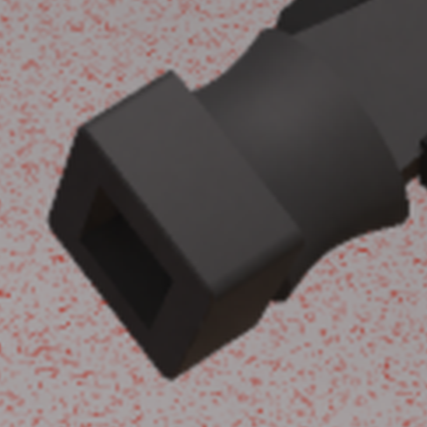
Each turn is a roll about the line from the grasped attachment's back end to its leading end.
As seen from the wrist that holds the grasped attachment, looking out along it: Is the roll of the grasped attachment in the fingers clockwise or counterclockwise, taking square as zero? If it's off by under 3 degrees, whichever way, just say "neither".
Counterclockwise

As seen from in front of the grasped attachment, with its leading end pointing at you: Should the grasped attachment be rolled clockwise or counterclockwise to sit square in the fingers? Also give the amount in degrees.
23 degrees counterclockwise

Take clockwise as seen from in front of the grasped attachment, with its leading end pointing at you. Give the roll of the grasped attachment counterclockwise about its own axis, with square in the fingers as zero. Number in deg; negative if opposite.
-23
